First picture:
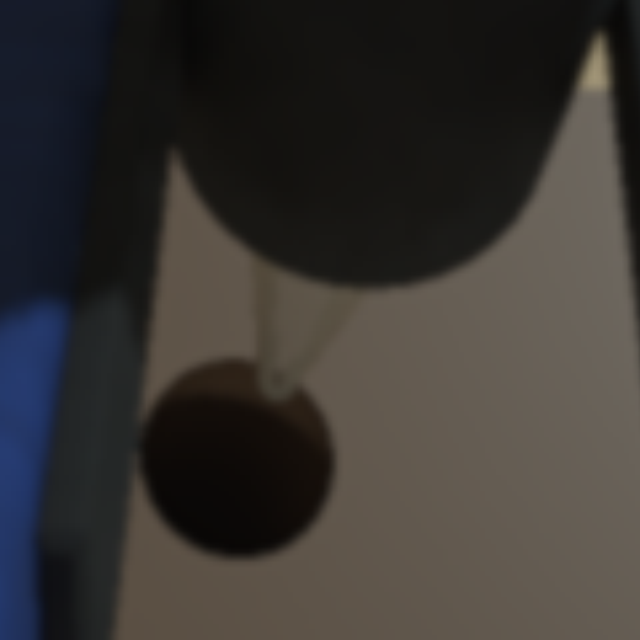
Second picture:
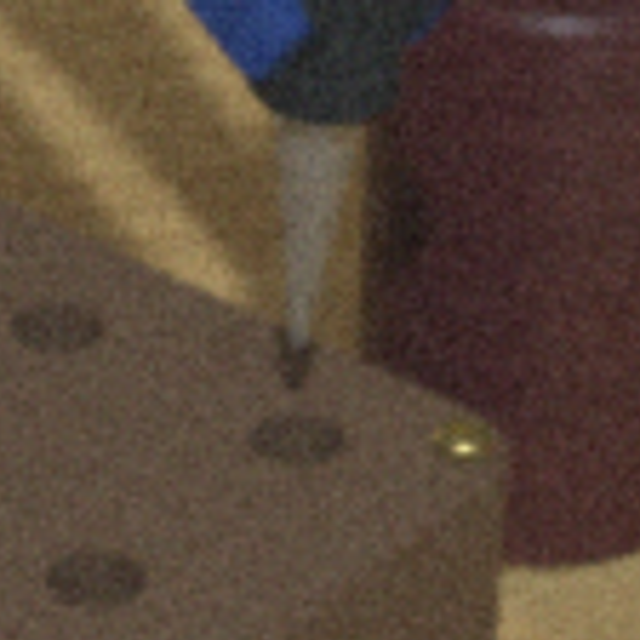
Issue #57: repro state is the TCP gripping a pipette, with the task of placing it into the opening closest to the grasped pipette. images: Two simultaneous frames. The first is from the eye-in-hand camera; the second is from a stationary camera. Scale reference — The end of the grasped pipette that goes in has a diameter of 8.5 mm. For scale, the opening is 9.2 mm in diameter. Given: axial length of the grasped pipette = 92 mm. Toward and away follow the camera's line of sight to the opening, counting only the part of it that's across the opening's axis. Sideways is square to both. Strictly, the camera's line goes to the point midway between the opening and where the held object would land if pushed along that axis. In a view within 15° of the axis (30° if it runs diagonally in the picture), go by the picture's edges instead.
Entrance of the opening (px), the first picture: [237, 457]
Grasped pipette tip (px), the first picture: [278, 380]
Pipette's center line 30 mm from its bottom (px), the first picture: [373, 59]
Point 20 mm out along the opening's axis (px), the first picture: [318, 299]
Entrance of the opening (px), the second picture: [297, 439]
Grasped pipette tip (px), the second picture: [297, 342]
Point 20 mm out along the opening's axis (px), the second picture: [299, 254]
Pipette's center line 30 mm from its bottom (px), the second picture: [324, 46]
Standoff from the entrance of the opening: 10.6 mm
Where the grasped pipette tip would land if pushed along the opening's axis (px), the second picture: [296, 438]
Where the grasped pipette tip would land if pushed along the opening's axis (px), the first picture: [237, 459]
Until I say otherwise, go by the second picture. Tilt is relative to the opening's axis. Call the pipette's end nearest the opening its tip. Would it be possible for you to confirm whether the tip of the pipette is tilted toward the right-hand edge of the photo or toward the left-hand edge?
It is tilted toward the left-hand edge.
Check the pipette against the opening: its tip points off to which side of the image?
Left
